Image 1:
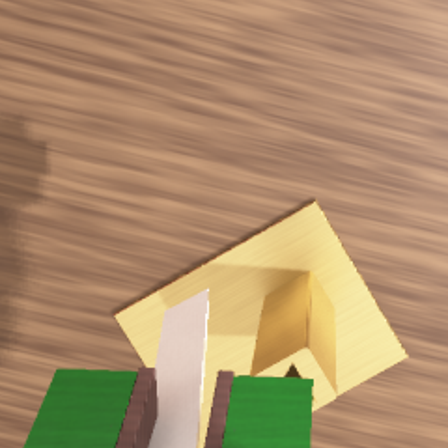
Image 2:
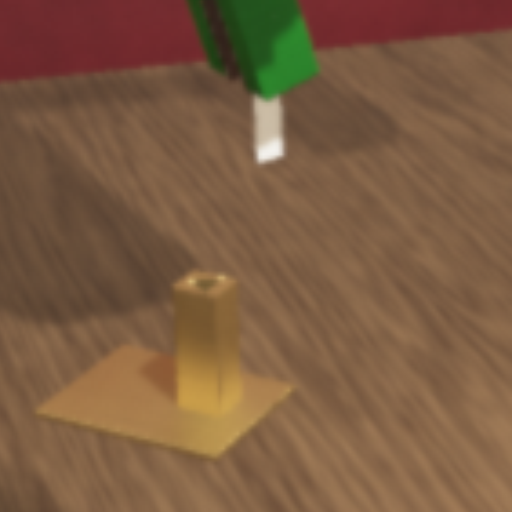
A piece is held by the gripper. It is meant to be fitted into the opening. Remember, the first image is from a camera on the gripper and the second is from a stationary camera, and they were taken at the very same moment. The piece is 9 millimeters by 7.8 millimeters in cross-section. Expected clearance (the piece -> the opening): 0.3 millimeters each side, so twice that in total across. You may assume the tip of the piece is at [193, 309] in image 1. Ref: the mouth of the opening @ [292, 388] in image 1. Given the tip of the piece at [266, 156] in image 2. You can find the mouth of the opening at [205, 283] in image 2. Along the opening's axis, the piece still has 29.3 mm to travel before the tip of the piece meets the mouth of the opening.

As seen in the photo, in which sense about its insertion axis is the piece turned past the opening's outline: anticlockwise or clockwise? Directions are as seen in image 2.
clockwise
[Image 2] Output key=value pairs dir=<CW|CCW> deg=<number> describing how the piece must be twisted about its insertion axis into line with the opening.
dir=CCW deg=33
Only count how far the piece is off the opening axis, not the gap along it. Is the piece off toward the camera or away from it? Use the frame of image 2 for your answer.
away
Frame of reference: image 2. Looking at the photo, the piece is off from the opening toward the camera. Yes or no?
No
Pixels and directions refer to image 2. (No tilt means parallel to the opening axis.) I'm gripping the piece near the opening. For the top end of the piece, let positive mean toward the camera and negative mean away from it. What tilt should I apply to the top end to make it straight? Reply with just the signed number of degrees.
-8
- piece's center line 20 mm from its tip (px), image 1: [186, 377]
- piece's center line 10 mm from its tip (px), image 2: [264, 128]
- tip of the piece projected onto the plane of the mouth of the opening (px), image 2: [267, 241]
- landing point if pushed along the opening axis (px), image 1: [217, 248]
